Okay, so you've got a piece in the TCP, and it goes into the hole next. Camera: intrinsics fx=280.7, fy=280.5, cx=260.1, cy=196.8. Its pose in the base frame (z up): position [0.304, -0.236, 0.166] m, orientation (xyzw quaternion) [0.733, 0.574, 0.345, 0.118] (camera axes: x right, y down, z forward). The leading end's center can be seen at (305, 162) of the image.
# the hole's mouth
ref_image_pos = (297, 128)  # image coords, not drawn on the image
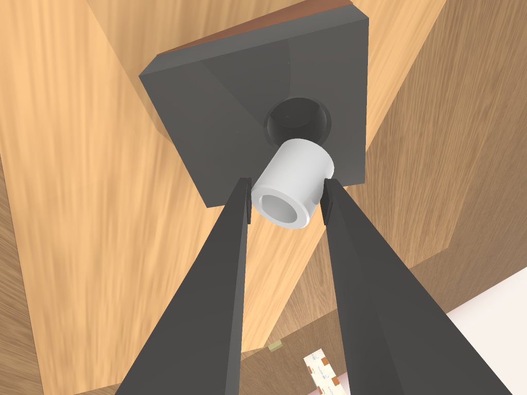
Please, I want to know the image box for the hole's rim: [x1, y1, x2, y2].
[267, 99, 327, 152]
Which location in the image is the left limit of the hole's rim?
(268, 133)
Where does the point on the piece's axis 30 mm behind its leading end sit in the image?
(278, 208)
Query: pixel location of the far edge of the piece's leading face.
(309, 182)
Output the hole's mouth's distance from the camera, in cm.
14.3 cm
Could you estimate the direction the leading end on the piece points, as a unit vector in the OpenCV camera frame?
[0.47, -0.73, 0.50]
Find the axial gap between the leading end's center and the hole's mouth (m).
0.0138 m
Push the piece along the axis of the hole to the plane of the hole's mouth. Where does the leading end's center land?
(302, 146)
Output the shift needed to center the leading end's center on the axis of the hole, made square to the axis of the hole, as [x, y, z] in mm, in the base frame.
[-10.9, -2.8, -0.6]
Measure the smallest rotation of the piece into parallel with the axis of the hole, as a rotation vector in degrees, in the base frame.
[-28, -8, -2]
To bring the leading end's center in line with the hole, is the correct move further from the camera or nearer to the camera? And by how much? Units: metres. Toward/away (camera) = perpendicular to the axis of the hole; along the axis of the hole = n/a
Nearer, 0.0112 m
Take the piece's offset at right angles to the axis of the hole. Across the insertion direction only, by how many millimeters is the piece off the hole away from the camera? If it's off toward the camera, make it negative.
+11.2 mm
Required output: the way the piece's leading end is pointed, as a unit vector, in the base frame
[-0.19, 0.77, -0.60]
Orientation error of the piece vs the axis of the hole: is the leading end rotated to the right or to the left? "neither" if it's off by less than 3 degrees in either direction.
Right
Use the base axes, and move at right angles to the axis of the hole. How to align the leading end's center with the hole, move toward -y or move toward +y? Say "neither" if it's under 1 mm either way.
-y
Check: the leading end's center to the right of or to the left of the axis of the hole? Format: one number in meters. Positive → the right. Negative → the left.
0.0014
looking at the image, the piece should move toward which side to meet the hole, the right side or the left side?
the left side
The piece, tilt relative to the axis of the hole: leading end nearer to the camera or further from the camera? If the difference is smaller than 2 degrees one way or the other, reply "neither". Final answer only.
Nearer
